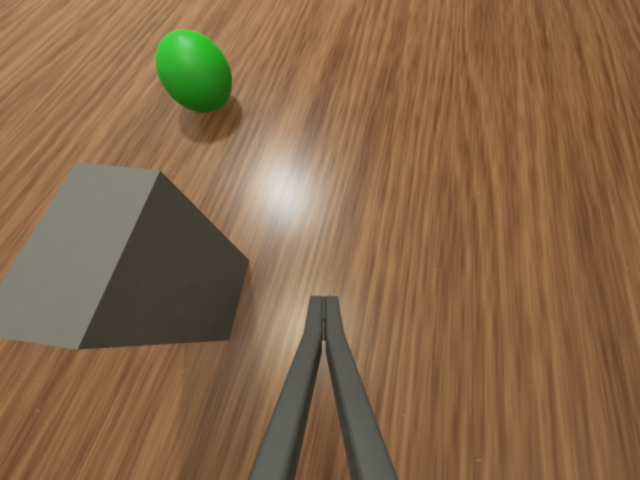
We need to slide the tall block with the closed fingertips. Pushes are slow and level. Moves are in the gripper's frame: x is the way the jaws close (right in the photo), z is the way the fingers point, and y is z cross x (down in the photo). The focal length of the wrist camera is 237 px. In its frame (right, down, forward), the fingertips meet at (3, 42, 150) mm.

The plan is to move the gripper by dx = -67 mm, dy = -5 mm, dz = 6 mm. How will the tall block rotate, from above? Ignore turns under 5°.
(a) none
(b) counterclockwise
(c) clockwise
a

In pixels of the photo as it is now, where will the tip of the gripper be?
(220, 292)

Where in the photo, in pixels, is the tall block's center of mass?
(176, 279)

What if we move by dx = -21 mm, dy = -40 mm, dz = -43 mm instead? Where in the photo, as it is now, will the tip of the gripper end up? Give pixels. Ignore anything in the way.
(270, 312)

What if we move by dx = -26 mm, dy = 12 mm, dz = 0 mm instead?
(283, 319)
